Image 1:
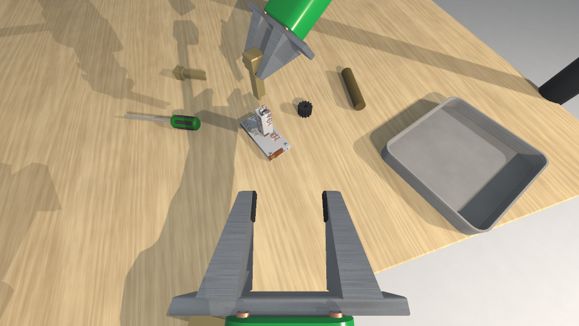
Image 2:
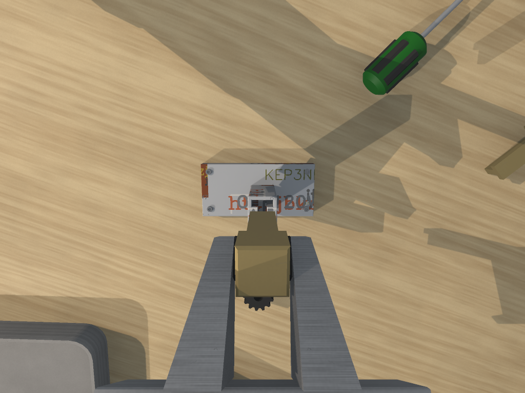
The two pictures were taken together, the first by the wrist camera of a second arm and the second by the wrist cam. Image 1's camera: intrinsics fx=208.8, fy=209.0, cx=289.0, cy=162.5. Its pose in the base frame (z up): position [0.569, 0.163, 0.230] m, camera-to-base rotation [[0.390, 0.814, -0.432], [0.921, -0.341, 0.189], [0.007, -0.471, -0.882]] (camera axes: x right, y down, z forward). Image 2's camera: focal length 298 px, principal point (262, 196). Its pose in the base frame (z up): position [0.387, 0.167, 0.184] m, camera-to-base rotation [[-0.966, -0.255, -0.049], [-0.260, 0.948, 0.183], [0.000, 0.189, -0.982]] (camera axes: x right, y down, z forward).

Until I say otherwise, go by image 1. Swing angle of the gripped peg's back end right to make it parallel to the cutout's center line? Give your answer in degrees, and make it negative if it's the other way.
0
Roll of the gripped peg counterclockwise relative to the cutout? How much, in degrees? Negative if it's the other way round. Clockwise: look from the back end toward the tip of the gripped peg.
0
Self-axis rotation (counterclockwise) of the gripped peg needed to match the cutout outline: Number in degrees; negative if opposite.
0
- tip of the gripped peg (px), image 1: (260, 95)
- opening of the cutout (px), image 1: (262, 110)
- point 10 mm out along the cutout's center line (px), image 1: (261, 105)
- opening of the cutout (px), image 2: (262, 210)
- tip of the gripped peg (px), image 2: (262, 223)
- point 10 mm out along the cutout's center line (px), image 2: (262, 214)
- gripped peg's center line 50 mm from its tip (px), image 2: (262, 265)
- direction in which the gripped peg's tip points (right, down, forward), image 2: [0.00, -0.19, 0.98]
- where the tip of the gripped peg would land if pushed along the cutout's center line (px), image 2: (262, 210)
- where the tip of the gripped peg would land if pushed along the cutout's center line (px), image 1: (262, 110)
